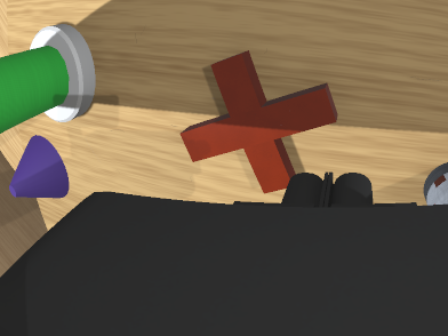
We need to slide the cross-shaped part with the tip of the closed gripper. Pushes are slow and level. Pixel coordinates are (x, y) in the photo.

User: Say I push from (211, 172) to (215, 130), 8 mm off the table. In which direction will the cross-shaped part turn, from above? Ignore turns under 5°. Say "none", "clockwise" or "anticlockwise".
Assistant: clockwise
